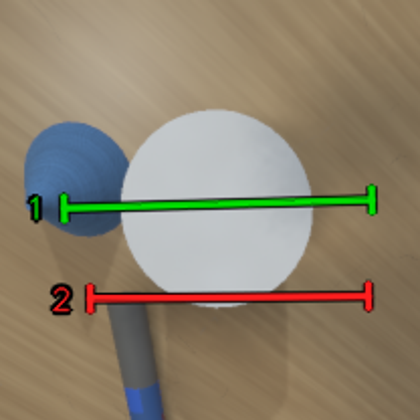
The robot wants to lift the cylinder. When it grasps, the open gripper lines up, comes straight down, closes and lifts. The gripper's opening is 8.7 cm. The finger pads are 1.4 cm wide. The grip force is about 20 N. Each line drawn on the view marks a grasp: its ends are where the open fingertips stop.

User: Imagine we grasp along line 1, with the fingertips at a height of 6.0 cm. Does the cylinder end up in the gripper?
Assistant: Yes.
